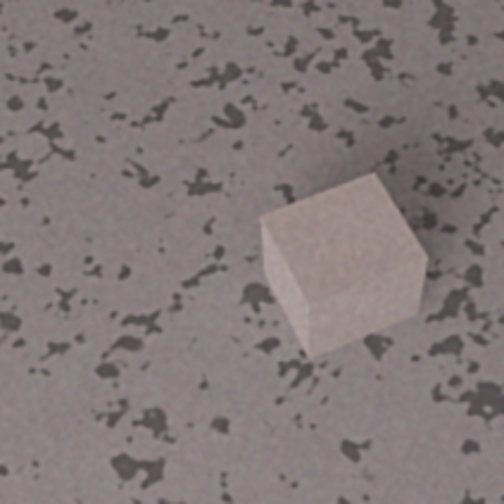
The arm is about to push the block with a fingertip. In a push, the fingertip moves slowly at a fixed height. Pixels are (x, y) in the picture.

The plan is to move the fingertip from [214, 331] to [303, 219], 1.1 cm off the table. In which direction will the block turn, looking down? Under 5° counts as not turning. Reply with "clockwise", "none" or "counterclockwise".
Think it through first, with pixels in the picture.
In the picture, it goes mostly up.
The center of mass is at [341, 266].
The push's line passes left of the center of mass.
Pushing up, left of the center of mass, turns it clockwise.
Answer: clockwise
